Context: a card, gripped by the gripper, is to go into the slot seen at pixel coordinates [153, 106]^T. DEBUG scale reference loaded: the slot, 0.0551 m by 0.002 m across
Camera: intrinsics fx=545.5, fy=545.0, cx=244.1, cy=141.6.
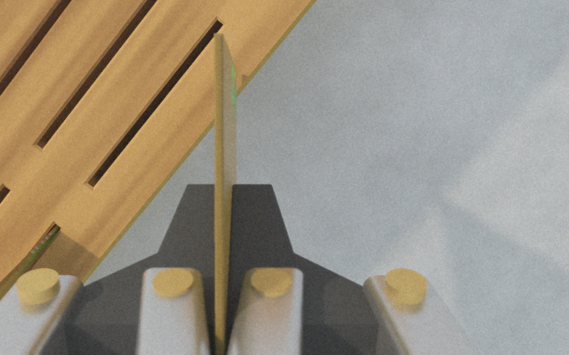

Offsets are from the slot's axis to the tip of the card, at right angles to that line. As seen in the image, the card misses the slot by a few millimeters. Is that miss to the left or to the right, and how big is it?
To the right, 21.0 mm
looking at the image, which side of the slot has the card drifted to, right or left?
right
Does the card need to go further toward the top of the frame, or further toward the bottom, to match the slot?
Further toward the top
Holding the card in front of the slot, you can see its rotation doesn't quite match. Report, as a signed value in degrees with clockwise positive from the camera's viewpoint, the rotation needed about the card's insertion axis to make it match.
+39 degrees
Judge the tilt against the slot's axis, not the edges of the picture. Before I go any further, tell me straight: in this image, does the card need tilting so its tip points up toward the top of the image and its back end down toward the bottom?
Yes
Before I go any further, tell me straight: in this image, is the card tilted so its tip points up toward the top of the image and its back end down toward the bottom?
No
